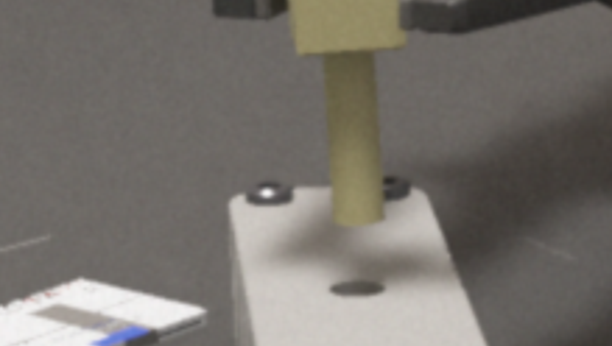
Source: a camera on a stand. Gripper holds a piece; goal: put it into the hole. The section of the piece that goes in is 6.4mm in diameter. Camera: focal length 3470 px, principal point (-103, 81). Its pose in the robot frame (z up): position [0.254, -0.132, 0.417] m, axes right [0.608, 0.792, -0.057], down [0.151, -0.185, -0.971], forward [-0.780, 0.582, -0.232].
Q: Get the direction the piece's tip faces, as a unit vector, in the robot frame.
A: [0.04, 0.01, -1.00]
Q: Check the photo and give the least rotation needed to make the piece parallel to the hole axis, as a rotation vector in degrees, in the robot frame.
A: [-1, 2, 0]
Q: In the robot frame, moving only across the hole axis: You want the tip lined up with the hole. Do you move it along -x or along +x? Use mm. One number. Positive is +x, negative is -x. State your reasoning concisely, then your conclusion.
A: Move right ≈ -0.5 mm, along [0.70, 0.71, 0.00]
Move farther from the camera ≈ 0.7 mm, along [-0.71, 0.70, 0.00]
x: -0.5 × 0.7 + 0.7 × -0.71 = -0.8 mm
So: -0.8
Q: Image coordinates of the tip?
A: (359, 219)
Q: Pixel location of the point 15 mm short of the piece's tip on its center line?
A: (351, 101)
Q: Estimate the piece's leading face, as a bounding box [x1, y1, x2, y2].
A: [333, 212, 385, 226]
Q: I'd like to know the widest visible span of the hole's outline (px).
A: 57
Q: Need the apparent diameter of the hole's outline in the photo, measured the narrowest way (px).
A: 17
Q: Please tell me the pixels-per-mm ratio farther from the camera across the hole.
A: 2.4
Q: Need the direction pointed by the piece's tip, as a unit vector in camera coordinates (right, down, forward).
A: [0.09, 0.97, 0.21]
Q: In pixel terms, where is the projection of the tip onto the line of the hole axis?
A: (355, 217)
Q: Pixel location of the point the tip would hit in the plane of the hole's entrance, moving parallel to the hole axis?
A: (361, 290)
